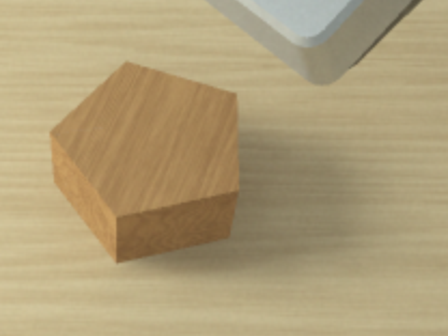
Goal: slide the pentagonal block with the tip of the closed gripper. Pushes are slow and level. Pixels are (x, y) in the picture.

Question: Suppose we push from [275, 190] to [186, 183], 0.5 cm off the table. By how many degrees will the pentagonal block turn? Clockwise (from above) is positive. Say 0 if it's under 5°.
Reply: 0
